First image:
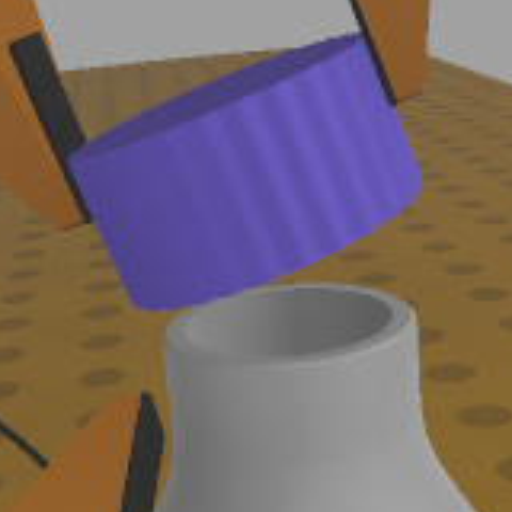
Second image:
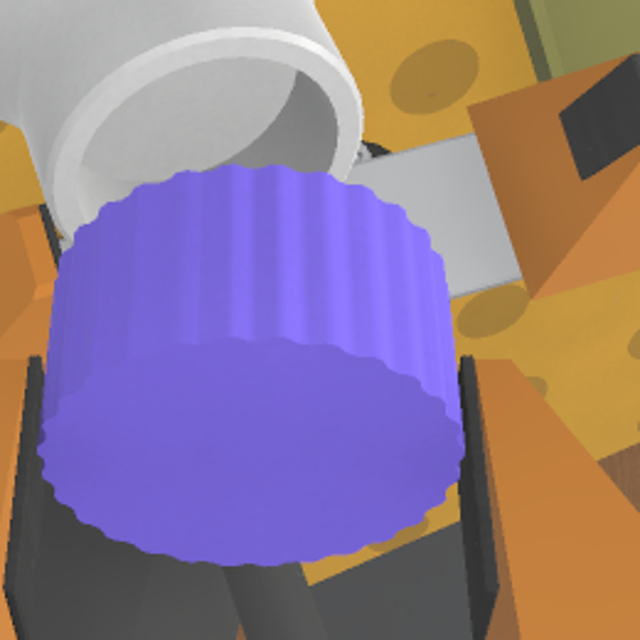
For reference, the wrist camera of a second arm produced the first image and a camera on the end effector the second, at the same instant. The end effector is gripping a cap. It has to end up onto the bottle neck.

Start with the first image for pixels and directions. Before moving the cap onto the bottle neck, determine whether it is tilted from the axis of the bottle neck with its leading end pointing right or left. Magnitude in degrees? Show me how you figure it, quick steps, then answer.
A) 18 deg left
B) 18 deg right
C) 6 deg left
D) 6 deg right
Leading end at [275, 237]
10 mm back along its center line: [241, 154]
If it were straight, that would be at [268, 148]
The difference has a component of 28.1 px left
At about 9.16 px/mm, that's 28.1 / 9.16 = 3.1 mm
Its back end leans asin(3.1 / 10) = 18° that way, so its leading end points right
So: B

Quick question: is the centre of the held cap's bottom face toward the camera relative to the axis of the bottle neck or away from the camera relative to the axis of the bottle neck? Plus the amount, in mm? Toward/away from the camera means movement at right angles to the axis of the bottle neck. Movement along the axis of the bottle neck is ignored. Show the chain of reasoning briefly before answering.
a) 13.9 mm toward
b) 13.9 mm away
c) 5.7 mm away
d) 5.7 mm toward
The first image: leading end at [275, 237], bottle neck at [288, 319]
The second image: leading end at [251, 299], bottle neck at [209, 165]
Let g be the gap along the axis, d the offset away from the first image's camera, and s the offset to the right in the first image
s ≈ -0.7 mm
In the first image it looks 9.3 mm out along the axis: 0.95 g + 0.32 d = 9.3
In the second image it looks 12.4 mm out along the axis: 0.73 g - 0.68 d + 0.07 s = 12.4
Solving: g = 11.7 mm, d = -5.7 mm
So: d

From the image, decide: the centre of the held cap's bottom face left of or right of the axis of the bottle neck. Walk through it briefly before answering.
Leading end at [275, 237], bottle neck at [288, 319]
Gap along the axis ≈ 11.7 mm
Pushed straight on, it lands at [283, 336]
Its miss has a component of 6.3 px left
Scale that way ≈ 8.58 px/mm
Offset = 6.3 / 8.58 = 0.7 mm
So: Left
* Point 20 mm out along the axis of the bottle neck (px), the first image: [275, 153]
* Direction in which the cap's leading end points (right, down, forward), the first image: [0.34, 0.87, 0.36]
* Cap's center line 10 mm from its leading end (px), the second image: [251, 390]
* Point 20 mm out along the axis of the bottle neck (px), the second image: [279, 326]
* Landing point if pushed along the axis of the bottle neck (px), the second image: [213, 209]
